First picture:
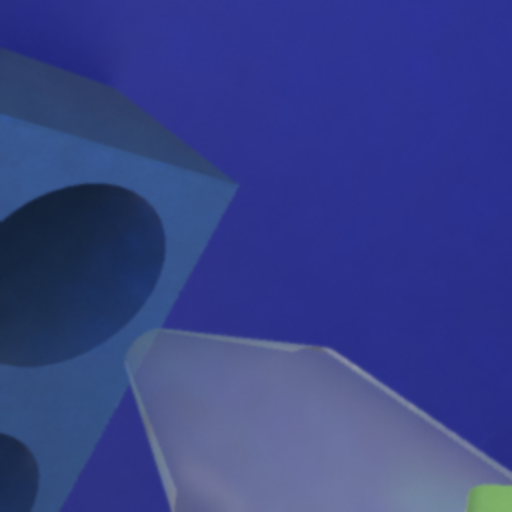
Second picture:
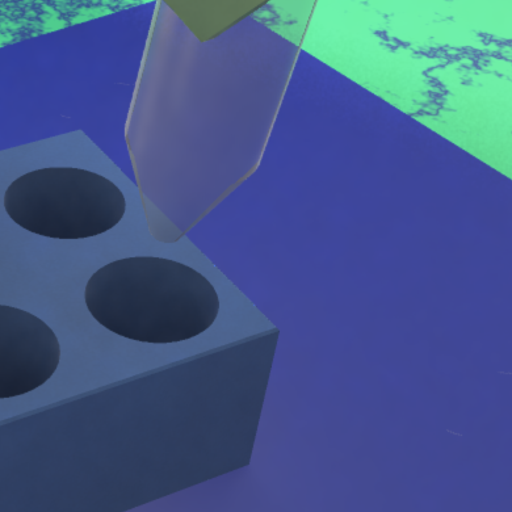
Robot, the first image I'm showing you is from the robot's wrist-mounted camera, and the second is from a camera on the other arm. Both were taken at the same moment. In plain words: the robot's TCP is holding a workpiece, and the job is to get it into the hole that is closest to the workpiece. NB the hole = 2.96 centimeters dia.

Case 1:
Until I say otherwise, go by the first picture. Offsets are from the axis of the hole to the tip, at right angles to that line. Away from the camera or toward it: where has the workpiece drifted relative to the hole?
Away from it
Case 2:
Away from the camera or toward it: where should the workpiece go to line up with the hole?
Toward it
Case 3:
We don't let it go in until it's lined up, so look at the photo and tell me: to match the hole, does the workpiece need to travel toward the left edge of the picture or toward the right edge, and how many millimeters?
Toward the left edge, 0.7 mm
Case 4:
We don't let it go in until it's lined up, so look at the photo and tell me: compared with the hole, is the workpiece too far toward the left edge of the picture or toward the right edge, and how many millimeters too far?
Toward the right edge, 0.7 mm
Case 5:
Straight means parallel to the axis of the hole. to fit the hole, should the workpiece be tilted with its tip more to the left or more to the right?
right
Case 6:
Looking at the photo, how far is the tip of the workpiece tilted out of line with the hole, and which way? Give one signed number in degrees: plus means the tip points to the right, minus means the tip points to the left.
-6°
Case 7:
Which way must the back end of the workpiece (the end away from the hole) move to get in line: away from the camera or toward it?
Toward it
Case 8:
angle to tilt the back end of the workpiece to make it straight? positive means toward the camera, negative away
+5°
